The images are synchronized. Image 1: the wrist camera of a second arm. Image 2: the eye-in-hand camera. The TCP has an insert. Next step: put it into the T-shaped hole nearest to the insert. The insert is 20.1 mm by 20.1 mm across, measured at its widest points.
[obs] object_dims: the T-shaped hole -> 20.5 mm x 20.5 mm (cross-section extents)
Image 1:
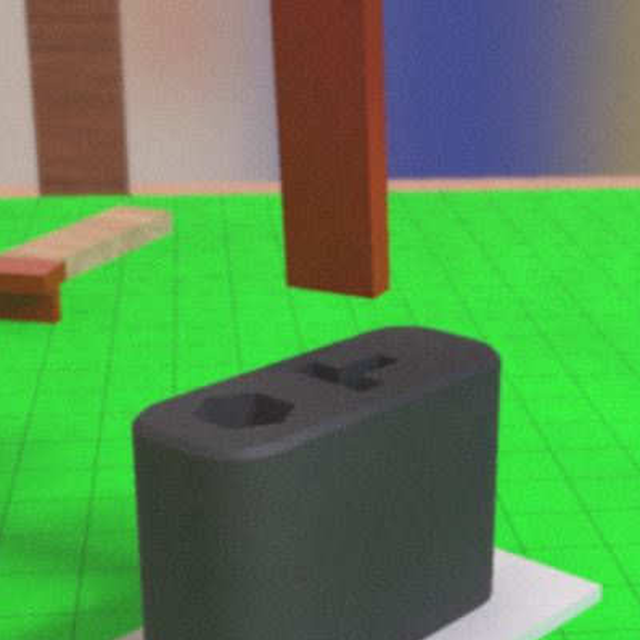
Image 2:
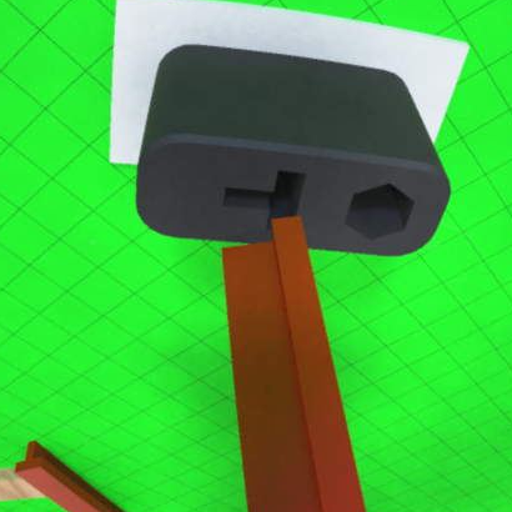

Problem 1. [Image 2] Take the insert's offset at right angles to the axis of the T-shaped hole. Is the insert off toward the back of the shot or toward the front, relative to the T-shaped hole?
Toward the back
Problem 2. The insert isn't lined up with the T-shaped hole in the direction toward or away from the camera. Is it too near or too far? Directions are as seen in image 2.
Too far
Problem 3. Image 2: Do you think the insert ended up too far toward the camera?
No
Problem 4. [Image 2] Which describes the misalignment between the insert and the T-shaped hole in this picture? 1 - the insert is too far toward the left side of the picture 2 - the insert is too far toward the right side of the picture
1
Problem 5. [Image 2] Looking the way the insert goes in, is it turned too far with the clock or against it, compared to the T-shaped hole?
Against it
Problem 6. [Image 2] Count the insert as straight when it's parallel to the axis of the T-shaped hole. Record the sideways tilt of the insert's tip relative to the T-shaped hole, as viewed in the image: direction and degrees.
Left, 3.3°
